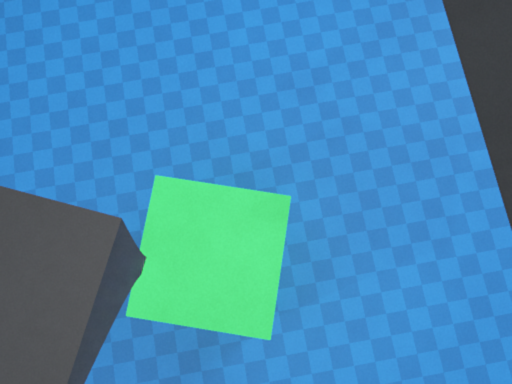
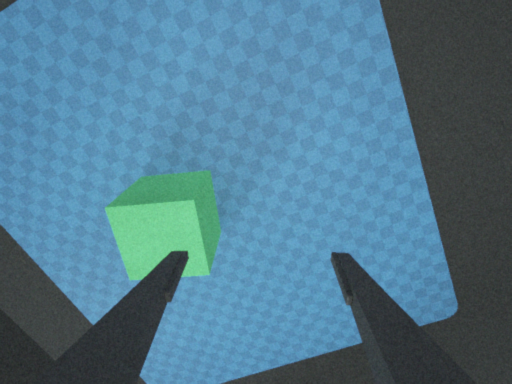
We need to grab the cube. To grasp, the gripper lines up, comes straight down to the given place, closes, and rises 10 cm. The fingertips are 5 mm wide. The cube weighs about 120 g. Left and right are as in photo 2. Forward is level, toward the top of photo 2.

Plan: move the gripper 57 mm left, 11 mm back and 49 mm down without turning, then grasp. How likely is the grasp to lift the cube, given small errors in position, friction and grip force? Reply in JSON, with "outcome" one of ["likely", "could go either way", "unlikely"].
{"outcome": "likely"}
